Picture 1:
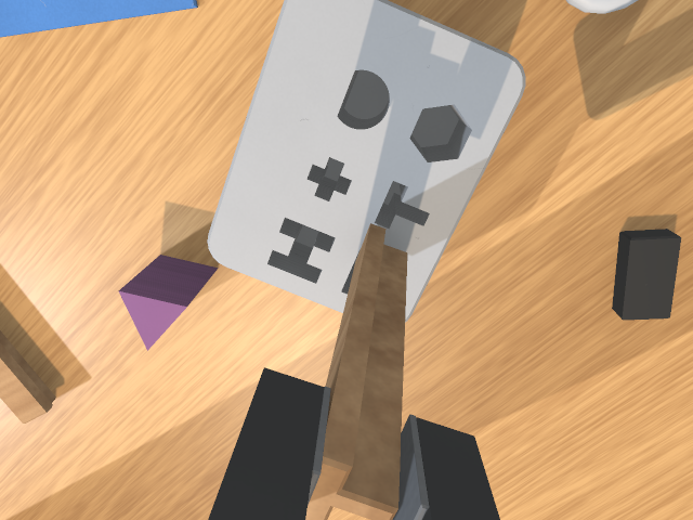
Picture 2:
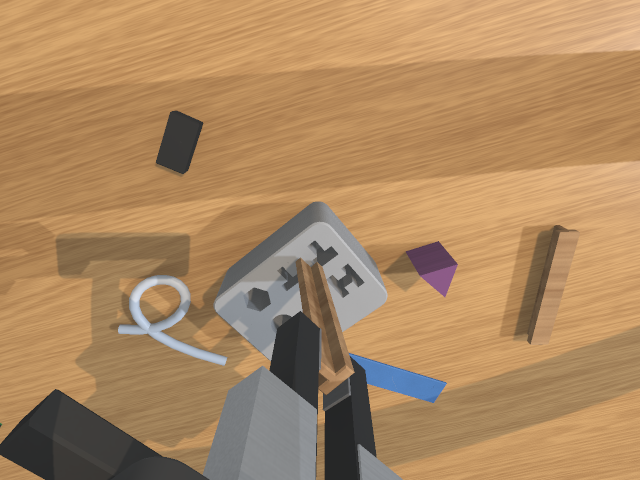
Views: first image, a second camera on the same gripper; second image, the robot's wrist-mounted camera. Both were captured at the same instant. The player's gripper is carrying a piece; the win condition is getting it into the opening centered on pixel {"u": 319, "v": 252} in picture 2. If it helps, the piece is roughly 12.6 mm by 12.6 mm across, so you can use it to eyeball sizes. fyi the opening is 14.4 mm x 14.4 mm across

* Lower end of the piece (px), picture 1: [384, 249]
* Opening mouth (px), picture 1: [373, 280]
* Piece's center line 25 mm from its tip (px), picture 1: [378, 292]
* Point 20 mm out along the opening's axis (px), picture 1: [371, 310]
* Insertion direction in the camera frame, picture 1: [0.07, -0.34, 0.94]
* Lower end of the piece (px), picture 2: [305, 266]
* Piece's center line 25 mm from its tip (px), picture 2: [310, 288]
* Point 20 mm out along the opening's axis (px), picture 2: [321, 270]
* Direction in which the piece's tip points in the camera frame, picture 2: [-0.12, -0.35, 0.93]
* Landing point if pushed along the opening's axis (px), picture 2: [305, 265]
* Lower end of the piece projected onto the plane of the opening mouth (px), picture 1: [384, 247]
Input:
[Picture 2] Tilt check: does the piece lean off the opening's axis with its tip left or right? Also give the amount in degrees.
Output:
5° left
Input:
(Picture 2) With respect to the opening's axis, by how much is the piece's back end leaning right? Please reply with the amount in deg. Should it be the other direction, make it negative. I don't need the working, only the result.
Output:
+5
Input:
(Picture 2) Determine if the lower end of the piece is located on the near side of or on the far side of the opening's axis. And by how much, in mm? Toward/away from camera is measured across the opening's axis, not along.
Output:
7.2 mm to the far side
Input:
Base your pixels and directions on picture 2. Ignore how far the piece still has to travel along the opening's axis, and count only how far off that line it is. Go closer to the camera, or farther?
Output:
Closer.
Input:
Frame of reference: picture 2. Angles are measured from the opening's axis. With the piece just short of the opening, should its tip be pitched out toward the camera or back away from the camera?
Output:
Out toward the camera
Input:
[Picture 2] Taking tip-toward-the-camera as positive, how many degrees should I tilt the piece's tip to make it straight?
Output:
2 degrees
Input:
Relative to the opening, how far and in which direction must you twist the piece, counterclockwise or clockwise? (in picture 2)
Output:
Twist it 3° clockwise.
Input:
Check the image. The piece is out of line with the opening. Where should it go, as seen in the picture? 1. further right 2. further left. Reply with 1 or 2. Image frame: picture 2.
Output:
1
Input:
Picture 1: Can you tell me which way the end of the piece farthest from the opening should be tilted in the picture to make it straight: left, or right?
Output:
Right
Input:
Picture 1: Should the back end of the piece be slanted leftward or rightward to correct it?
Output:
It should be slanted rightward.
